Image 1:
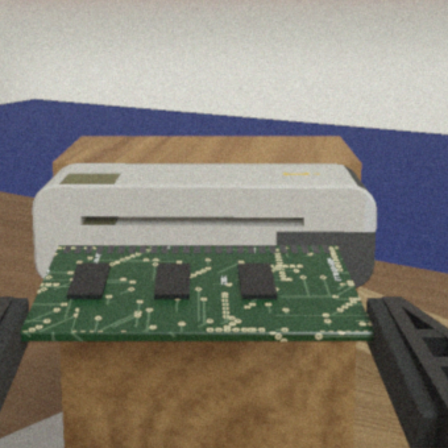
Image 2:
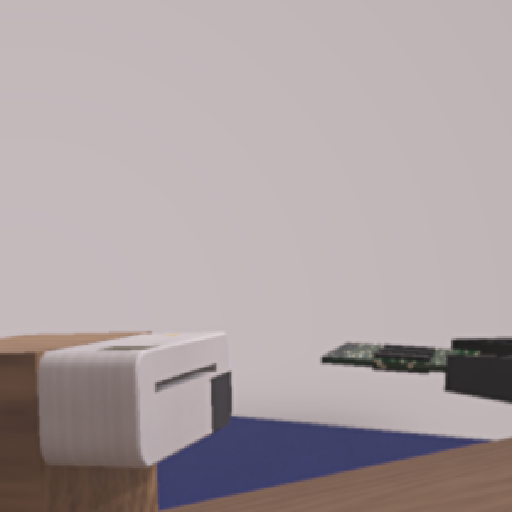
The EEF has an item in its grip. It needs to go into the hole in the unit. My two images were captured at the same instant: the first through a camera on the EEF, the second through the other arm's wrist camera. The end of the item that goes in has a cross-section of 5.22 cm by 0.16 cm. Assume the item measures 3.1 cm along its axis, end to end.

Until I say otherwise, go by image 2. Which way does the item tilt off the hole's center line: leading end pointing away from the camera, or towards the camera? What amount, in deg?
towards, 3 deg
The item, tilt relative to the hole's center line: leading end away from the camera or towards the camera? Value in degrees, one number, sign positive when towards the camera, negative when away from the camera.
3
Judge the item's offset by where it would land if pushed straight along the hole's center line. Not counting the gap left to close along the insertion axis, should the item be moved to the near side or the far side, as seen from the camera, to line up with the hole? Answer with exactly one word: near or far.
near
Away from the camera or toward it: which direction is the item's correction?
Toward the camera.
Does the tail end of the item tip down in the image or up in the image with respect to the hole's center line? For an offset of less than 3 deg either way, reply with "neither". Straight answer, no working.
down
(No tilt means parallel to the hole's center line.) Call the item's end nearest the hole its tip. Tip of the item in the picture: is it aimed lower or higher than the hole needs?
higher
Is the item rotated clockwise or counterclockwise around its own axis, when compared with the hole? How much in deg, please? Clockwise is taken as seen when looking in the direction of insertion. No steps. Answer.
clockwise, 1 deg
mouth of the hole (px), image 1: [192, 221]
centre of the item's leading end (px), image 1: [197, 248]
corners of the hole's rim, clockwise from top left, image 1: [81, 216], [304, 217], [304, 226], [81, 225]
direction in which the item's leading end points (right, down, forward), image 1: [0.00, -0.25, 0.97]
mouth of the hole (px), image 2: [188, 376]
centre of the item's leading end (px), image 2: [334, 351]
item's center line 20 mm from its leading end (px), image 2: [426, 358]
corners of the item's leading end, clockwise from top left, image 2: [321, 355], [346, 342], [346, 348], [320, 363]
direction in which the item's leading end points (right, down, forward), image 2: [-0.93, -0.07, 0.37]
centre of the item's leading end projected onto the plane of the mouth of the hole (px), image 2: [190, 353]
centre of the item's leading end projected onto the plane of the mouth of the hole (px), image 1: [204, 199]
